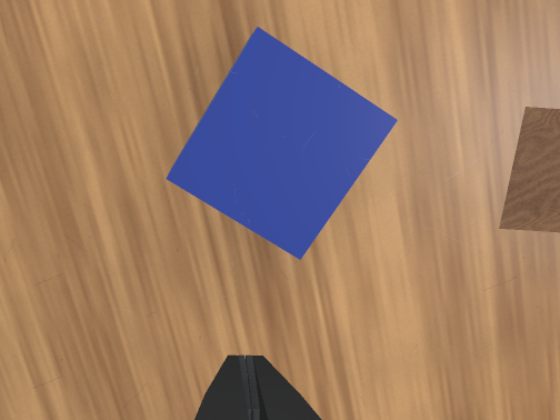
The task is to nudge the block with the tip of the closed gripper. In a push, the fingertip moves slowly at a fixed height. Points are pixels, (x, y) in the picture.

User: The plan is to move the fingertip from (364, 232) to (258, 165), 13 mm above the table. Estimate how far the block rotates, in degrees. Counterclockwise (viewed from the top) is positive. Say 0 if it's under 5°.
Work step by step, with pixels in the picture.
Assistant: In the picture, it goes mostly left.
The center of mass is at (274, 145).
The push's line passes below the center of mass.
Pushing left, below the center of mass, turns it clockwise.
Answer: -30
